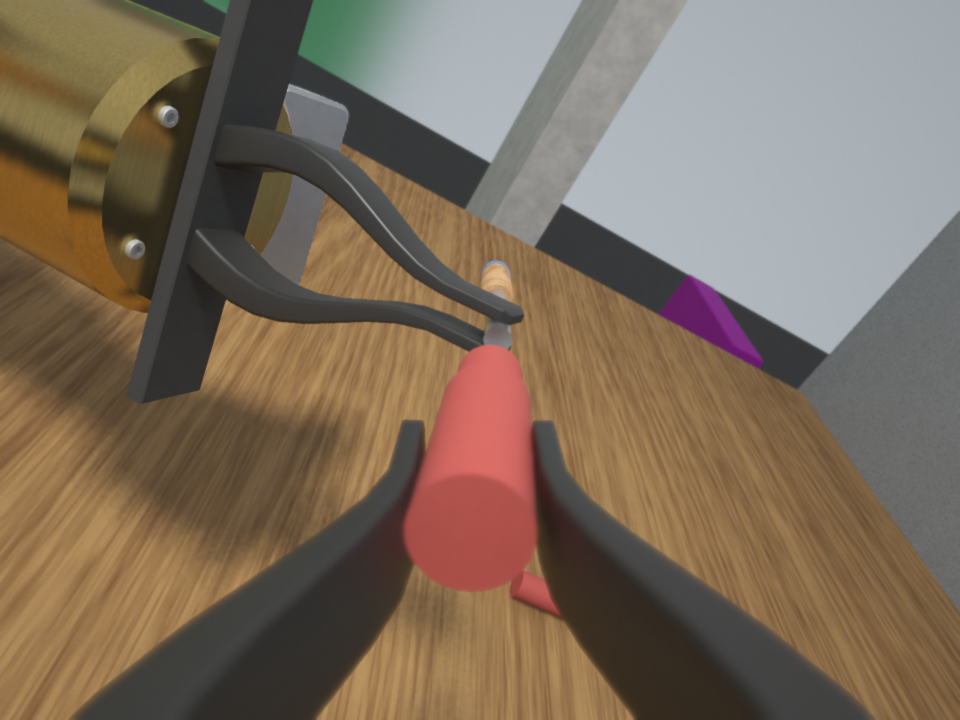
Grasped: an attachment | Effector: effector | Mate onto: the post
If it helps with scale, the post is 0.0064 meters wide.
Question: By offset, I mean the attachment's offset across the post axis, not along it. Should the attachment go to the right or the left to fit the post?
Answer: It should go to the right.

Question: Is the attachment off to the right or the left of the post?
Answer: It's off to the left.

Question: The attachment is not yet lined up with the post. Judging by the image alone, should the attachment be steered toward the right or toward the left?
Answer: Toward the right

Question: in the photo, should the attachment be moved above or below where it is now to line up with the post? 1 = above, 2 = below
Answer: 1

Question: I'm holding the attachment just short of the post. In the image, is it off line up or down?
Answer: down

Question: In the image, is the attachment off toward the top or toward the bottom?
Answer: Bottom

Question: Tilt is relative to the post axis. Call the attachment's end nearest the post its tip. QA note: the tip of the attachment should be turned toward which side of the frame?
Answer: Left
